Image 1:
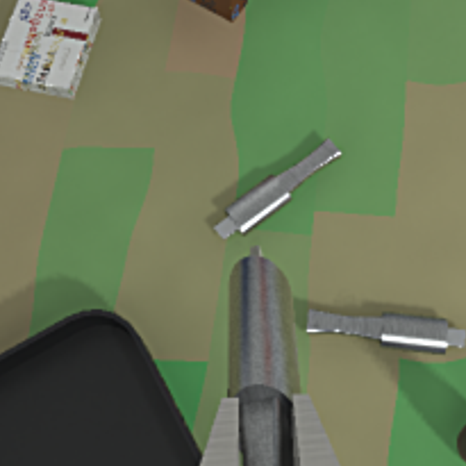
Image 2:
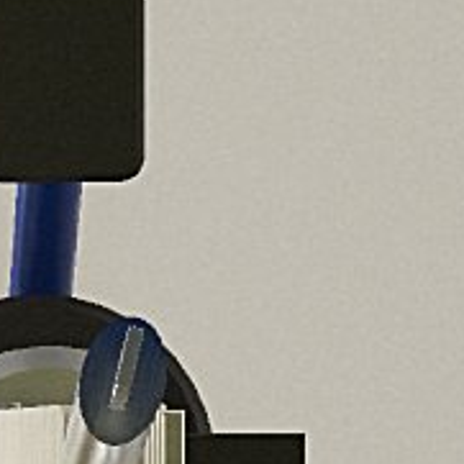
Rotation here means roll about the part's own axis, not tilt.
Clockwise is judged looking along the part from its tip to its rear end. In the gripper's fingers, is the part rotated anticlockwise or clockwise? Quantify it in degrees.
14° clockwise
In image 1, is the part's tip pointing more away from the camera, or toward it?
Away
